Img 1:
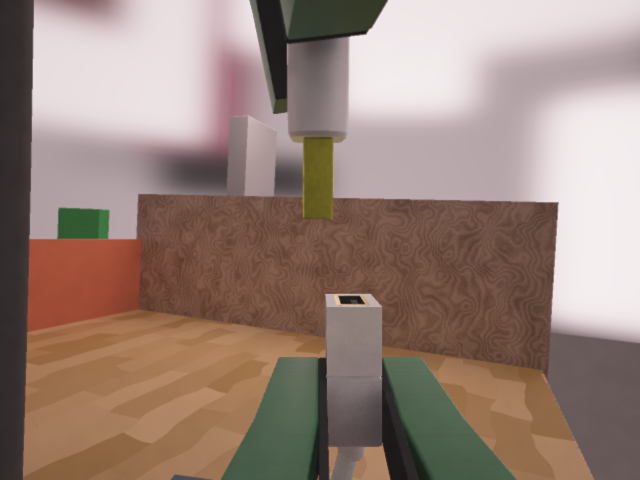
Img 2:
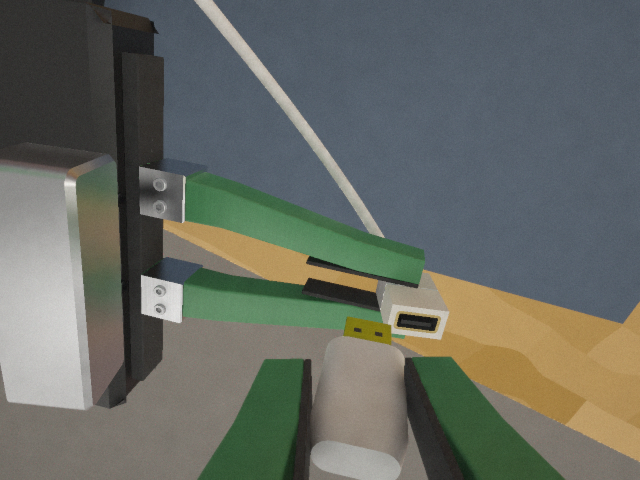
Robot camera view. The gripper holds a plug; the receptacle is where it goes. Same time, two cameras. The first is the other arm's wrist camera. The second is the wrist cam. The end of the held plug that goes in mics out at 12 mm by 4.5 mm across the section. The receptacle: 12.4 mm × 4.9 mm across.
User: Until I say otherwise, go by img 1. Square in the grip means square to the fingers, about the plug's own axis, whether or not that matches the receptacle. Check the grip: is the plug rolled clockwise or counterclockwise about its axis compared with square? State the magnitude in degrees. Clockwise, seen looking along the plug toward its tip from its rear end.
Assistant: 8° clockwise
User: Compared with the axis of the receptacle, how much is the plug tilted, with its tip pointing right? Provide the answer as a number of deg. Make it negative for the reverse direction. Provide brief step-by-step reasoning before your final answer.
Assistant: Tip at (317, 215)
20 mm back along its center line: (317, 87)
If it were straight, that would be at (317, 92)
The difference has a component of 1.2 px right
At about 6.26 px/mm, that's 1.2 / 6.26 = 0.2 mm
Its rear end leans asin(0.2 / 20) = 1° that way, so its tip points left
=> -1
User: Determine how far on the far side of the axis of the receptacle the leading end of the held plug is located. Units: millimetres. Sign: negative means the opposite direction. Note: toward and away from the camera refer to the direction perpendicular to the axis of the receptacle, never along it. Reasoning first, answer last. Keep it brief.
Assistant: Img 1: tip at (317, 215), receptacle at (350, 299)
Img 2: tip at (367, 327), receptacle at (417, 322)
Let g be the gap along the axis, d the offset away from img 1's camera, and s the offset to the right in img 1
s ≈ -6.2 mm
In img 1 it looks 13.7 mm out along the axis: 0.99 g + 0.15 d + 0.01 s = 13.7
In img 2 it looks -12.6 mm across the axis (right is positive): 0.84 d - 0.55 s = -12.6
Solving: g = 16.8 mm, d = -19.1 mm
=> -19.1
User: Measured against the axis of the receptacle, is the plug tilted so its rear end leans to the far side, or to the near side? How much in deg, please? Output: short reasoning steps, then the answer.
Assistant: If it were straight, the plug would be seen about 93° from end-on
It's seen about 84° from end-on
Its rear end leans 93 - 84 = 9° to the near side, so its tip points to the far side
=> 9° to the near side
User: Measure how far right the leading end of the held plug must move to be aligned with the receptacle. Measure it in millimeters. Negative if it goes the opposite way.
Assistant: +6.2
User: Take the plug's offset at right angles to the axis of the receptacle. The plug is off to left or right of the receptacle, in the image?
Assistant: Left
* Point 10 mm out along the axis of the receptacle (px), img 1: (350, 252)
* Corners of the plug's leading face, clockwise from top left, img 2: (346, 315), (391, 324), (388, 338), (344, 329)
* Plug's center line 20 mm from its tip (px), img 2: (363, 376)
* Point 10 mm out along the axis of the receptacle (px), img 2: (424, 341)
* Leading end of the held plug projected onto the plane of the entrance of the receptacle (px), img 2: (362, 295)
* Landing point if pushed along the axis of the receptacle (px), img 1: (317, 317)
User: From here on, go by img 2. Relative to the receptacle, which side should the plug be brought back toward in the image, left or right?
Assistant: Right
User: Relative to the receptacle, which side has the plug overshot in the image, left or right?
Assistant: Left
